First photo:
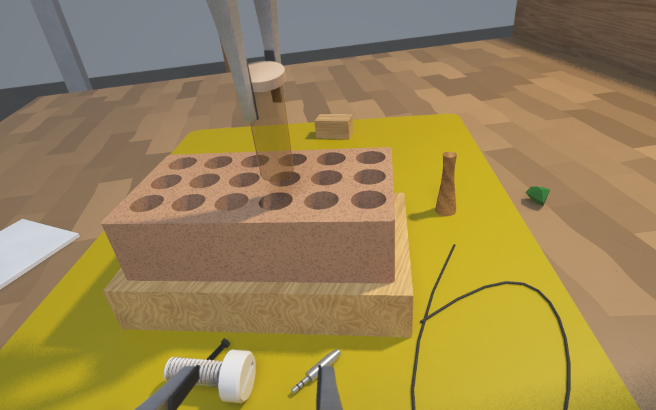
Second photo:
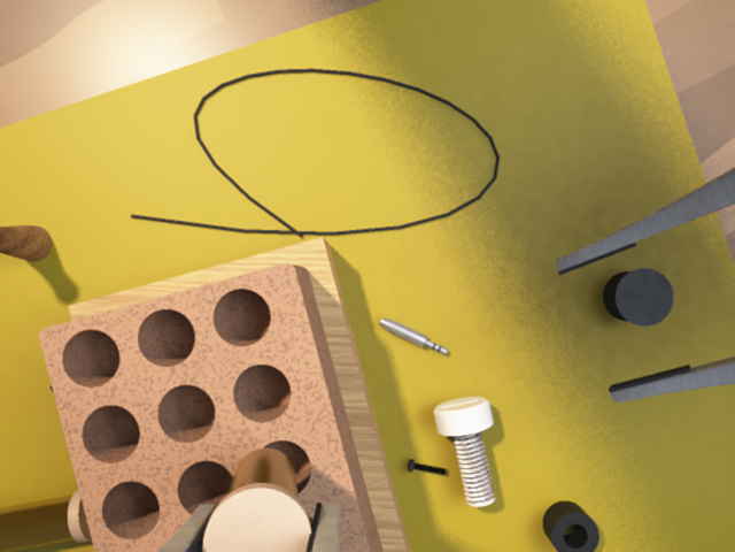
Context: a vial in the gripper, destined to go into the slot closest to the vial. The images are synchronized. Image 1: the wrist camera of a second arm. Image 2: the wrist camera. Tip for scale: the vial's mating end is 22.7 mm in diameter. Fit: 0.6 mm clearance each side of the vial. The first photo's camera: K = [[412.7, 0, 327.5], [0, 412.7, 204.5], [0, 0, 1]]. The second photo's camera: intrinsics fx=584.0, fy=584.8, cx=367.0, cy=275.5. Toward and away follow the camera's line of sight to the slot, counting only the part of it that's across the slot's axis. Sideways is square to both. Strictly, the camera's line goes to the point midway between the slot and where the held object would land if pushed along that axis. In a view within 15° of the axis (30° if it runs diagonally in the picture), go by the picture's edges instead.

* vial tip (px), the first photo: (277, 172)
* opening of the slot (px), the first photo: (275, 200)
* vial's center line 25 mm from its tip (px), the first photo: (272, 141)
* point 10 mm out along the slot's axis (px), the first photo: (273, 188)
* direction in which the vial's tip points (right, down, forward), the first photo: [0.05, 0.74, 0.67]
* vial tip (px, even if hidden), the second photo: (264, 478)
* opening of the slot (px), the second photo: (282, 469)
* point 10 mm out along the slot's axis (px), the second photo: (278, 477)
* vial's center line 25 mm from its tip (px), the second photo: (263, 496)
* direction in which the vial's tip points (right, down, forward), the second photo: [-0.15, 0.11, 0.98]
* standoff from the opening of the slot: 20.9 mm
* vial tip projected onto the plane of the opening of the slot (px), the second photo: (274, 461)
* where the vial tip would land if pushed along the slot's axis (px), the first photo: (281, 199)

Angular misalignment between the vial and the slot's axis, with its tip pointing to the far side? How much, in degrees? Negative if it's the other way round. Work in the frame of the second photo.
9

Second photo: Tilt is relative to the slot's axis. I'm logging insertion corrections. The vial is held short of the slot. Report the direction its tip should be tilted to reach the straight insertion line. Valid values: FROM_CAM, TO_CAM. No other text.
TO_CAM

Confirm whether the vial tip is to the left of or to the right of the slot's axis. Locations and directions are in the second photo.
left

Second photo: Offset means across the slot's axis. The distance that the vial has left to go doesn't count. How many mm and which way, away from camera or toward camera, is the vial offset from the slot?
1.3 mm toward the camera.

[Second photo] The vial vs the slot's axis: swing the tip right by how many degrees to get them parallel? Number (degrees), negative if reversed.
5

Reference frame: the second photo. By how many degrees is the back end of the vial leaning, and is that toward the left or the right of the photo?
5°, toward the right.
